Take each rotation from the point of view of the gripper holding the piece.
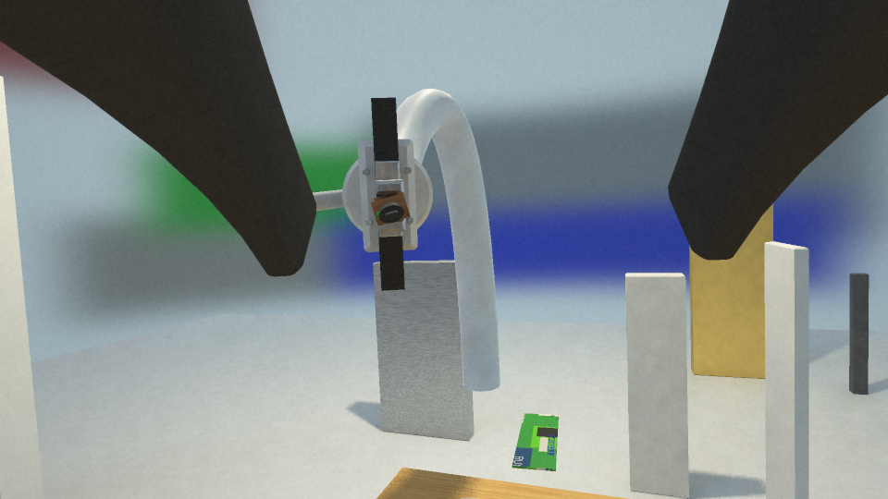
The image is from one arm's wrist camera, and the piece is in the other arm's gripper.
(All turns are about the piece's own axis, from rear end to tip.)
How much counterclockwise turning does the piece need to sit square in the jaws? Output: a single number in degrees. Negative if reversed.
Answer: 14.4

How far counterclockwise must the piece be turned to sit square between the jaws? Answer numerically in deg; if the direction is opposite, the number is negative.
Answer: 14.4
